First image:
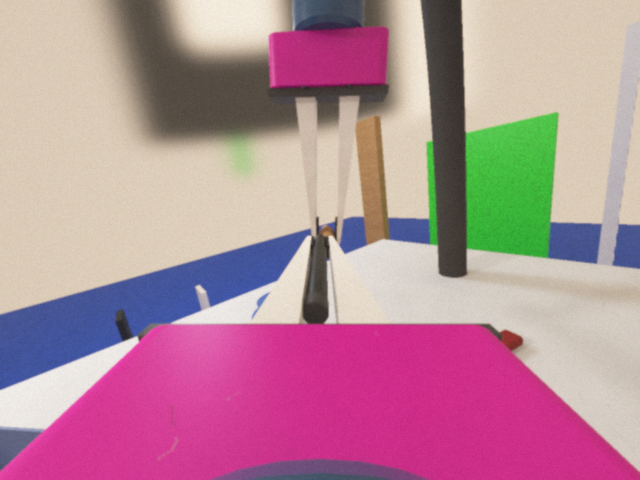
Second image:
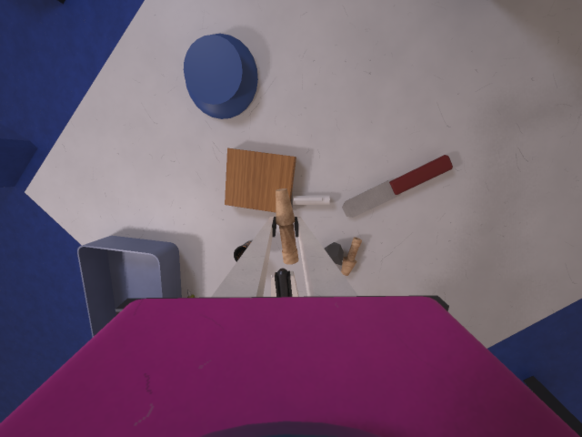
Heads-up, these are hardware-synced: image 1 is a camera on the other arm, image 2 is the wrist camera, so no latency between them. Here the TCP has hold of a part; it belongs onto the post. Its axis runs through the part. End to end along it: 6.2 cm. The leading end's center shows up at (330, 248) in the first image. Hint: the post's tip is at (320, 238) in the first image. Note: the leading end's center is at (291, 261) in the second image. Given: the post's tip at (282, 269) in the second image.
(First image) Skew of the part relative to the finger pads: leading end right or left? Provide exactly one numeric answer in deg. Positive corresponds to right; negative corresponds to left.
7.5
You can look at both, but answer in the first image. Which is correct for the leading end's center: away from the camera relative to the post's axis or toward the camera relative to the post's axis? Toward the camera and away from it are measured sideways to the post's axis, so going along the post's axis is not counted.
away
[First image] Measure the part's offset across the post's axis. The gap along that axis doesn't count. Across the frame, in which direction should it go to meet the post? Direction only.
left
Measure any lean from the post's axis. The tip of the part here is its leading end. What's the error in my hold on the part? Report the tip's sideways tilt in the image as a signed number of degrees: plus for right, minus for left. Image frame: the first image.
3.2°
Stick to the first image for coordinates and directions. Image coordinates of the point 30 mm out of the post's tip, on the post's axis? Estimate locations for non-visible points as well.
(320, 230)
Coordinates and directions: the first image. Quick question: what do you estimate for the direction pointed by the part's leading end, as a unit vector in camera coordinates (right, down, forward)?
[0.04, 0.26, -0.96]
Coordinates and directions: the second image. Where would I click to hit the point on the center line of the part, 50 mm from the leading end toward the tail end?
(283, 204)
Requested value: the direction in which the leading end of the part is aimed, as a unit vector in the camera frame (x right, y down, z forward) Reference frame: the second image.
[0.12, 0.96, 0.26]
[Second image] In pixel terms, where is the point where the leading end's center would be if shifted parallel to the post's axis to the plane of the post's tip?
(291, 263)
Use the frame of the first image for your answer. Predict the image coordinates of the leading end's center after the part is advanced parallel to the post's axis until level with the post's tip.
(330, 249)
